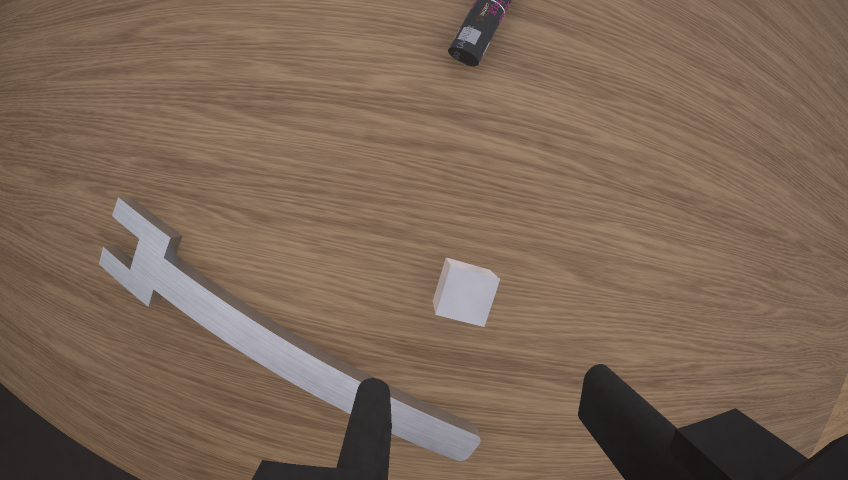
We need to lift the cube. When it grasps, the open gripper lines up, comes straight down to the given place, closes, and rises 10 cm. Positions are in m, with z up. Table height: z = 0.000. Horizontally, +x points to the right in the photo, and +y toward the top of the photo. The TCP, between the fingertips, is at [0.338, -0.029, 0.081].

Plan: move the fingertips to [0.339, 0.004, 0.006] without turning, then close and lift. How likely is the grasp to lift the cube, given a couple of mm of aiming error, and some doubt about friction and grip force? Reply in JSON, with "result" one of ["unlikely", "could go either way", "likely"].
{"result": "could go either way"}

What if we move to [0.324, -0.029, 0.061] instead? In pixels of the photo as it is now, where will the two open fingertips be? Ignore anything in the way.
[353, 375] and [520, 370]

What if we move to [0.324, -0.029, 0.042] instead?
[361, 353] and [507, 349]
